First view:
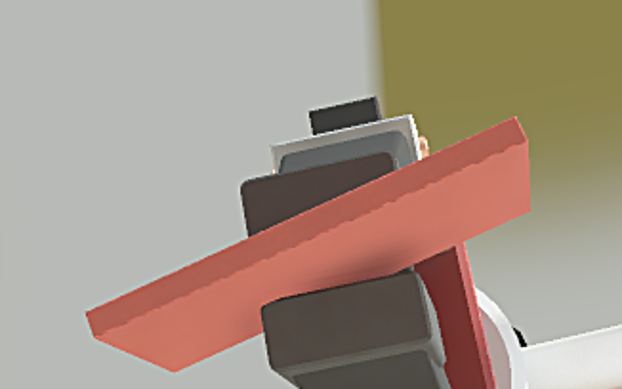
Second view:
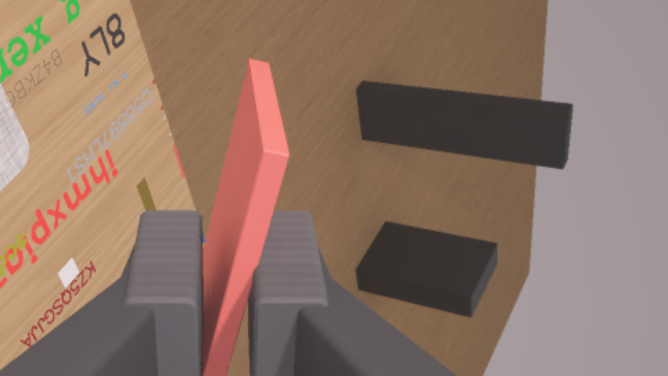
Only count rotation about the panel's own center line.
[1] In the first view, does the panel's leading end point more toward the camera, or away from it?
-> toward
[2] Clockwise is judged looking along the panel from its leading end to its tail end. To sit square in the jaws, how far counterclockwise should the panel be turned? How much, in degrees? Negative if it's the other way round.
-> -13
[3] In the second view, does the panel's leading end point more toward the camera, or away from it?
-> away
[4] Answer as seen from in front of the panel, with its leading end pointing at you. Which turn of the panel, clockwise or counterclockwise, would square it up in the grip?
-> clockwise
